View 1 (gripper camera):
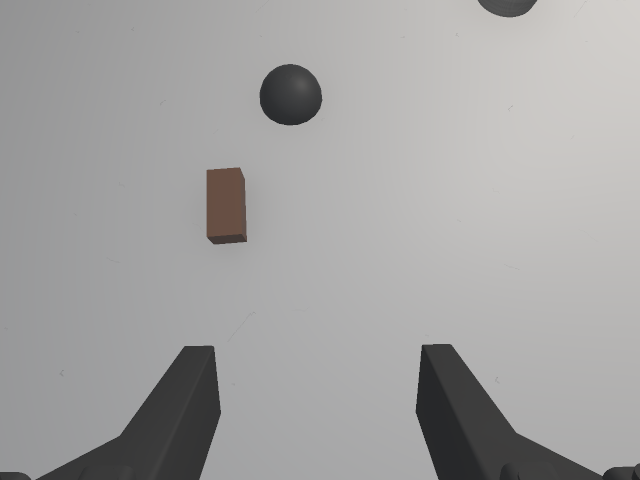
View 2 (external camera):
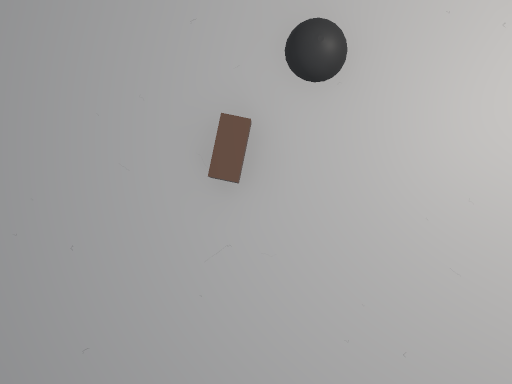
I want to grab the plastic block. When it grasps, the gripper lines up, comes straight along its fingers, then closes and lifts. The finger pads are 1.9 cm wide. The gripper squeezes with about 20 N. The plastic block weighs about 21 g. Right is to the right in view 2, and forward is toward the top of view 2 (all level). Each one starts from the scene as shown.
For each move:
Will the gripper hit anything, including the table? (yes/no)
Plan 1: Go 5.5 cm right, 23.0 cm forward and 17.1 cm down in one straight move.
yes
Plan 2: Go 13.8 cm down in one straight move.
no
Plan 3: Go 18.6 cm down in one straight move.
yes
